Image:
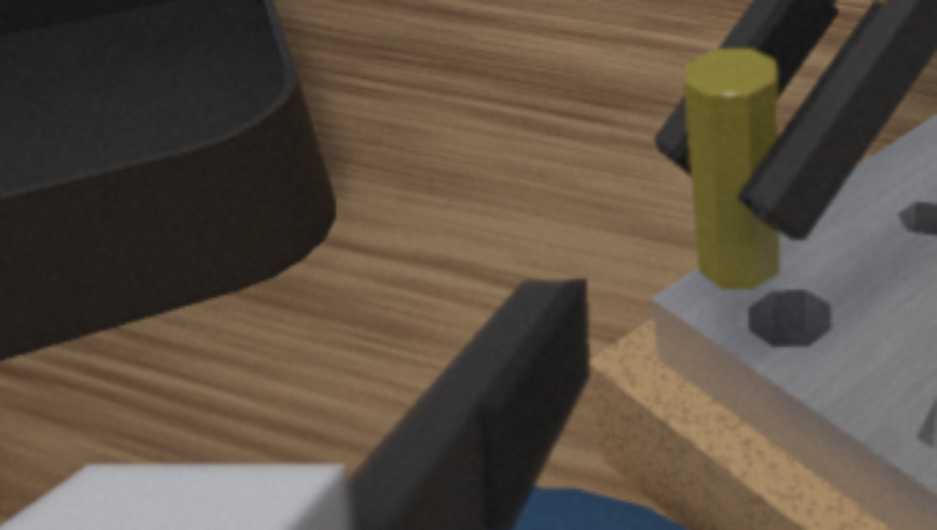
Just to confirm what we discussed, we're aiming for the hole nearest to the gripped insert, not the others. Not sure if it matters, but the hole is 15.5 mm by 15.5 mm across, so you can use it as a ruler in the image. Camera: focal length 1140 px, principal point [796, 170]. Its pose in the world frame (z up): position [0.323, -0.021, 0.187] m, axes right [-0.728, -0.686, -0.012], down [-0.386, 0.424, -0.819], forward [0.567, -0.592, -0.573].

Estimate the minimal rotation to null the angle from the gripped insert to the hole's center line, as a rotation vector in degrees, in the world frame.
[0, 0, 0]

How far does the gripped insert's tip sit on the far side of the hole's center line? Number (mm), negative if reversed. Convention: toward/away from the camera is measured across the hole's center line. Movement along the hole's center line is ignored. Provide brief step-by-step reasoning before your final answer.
Leading end at [740, 263], hole at [790, 317]
Gap along the axis ≈ 20.6 mm
Pushed straight in, it lands at [745, 352]
Its miss has a component of 33.3 px towards the camera
Scale that way ≈ 3.82 px/mm
Offset = 33.3 / 3.82 = 8.7 mm
Final answer: -8.7

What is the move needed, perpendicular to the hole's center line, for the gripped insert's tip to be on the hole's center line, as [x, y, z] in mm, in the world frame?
[0.5, -12.1, 0.0]

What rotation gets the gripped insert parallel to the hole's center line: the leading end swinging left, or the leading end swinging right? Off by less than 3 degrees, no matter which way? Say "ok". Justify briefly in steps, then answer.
Leading end at [740, 263]
30 mm back along its center line: [732, 112]
If it were straight, that would be at [732, 111]
The difference has a component of 0.0 px left
At about 6.58 px/mm, that's 0.0 / 6.58 = 0.0 mm
Its rear end leans asin(0.0 / 30) = 0° that way
Final answer: ok

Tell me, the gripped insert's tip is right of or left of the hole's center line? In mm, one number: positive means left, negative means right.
8.3

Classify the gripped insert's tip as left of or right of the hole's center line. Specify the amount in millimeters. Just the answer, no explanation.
left, 8.3 mm

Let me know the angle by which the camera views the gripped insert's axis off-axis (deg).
50 degrees

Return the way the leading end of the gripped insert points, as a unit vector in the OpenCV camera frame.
[0.01, 0.81, 0.58]

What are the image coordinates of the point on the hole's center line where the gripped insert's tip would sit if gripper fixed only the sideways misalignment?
[788, 229]
